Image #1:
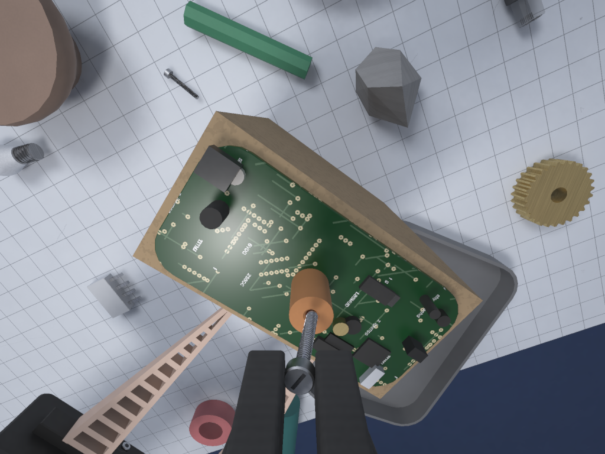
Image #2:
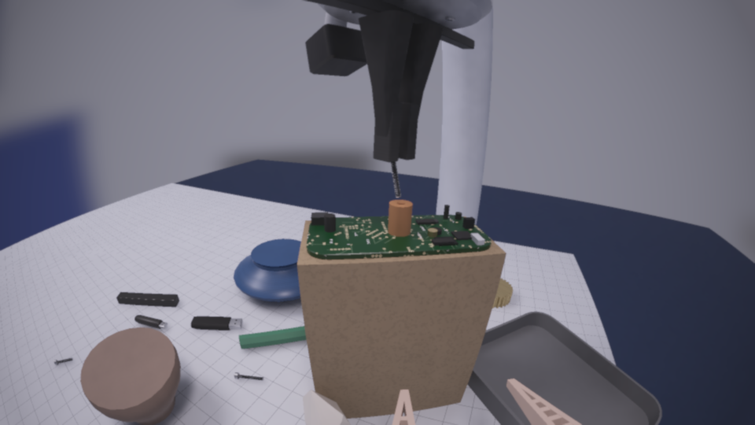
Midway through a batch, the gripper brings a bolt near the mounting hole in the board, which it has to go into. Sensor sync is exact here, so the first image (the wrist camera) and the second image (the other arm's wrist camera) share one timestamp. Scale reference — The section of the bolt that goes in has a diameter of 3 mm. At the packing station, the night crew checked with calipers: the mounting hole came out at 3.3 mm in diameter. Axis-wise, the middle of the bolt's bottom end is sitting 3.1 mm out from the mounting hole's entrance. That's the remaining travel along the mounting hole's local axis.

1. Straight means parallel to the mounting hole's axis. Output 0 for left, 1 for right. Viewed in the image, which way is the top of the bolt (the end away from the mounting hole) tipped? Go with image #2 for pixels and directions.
0

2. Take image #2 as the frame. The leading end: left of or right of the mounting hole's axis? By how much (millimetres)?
Left, 2 mm

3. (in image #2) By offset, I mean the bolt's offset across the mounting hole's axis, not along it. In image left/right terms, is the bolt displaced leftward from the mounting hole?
Yes

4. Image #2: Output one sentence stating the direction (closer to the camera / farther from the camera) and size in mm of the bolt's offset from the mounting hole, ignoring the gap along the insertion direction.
The bolt is 2 mm farther from the camera.

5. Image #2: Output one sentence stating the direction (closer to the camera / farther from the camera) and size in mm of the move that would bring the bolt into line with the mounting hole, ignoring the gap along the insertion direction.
Move it 2 mm closer to the camera.
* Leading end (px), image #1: (312, 316)
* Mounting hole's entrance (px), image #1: (311, 316)
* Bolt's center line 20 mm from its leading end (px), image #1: (301, 365)
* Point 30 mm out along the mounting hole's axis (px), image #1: (315, 421)
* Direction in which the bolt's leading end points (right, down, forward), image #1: [0.13, -0.18, 0.97]
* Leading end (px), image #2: (398, 196)
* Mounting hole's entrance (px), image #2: (401, 203)
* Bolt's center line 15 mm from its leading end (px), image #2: (394, 168)
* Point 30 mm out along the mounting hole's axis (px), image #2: (404, 145)
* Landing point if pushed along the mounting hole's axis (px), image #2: (398, 202)
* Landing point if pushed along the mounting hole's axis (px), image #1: (311, 309)

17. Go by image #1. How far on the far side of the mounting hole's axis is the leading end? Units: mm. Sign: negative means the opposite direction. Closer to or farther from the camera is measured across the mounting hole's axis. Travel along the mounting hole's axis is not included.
-2
